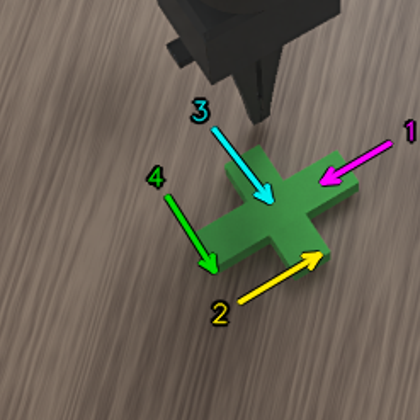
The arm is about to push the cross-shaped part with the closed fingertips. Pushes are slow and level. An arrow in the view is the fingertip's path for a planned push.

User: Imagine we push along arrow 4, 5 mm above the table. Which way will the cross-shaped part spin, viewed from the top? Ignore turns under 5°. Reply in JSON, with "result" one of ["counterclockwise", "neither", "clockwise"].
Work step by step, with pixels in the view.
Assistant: The push goes from (167, 196) to (214, 270).
In the view, it goes mostly down.
The center of mass is at (277, 212).
The push's line passes left of the center of mass.
Pushing down, left of the center of mass, turns it counterclockwise.
Answer: {"result": "counterclockwise"}
